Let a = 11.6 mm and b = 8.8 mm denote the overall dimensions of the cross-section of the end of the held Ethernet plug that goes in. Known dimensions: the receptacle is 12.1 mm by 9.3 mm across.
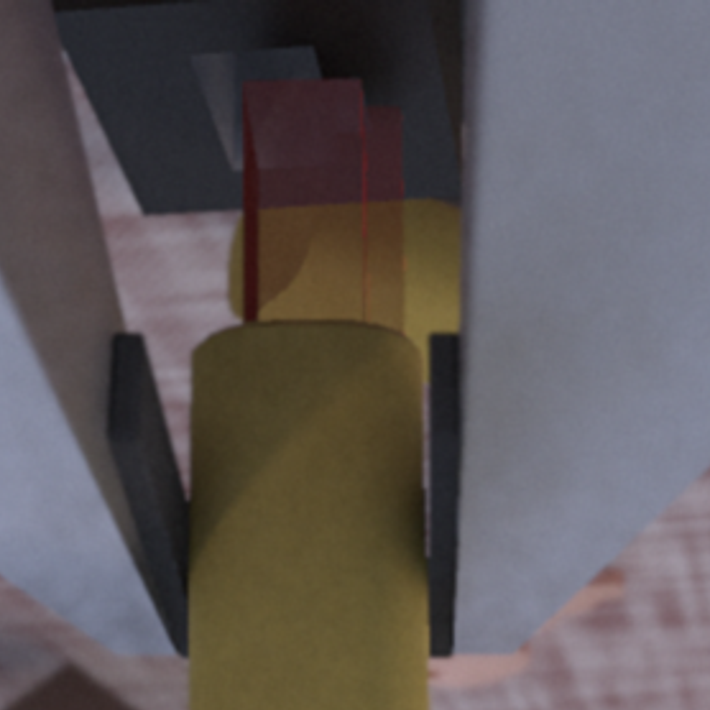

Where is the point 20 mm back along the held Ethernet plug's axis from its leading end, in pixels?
[310, 452]
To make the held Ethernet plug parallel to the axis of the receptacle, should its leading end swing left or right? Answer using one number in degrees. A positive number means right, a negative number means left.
+1
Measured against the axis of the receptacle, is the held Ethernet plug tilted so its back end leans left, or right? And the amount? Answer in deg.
1° right
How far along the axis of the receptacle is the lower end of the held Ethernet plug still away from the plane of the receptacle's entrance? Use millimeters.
1.9 mm
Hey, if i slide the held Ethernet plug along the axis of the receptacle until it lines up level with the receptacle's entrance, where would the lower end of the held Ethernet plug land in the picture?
[308, 97]
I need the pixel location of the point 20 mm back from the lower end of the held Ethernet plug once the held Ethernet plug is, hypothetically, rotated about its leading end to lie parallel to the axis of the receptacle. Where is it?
[302, 438]
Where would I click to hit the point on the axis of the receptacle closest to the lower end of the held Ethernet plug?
[270, 139]
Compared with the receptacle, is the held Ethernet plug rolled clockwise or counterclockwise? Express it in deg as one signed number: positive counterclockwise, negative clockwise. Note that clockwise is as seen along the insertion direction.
-7
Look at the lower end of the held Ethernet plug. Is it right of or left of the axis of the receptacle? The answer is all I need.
right
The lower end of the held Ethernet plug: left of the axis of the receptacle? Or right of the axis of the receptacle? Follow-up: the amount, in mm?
2.2 mm right
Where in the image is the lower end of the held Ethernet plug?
[307, 125]
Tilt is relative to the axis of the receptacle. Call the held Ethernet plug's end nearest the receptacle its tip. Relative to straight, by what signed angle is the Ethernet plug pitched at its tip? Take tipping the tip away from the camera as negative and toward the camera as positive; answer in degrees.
+6°
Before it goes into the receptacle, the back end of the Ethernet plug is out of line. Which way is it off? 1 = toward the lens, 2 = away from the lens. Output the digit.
2
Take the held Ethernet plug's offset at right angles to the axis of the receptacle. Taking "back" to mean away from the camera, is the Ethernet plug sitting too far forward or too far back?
too far forward
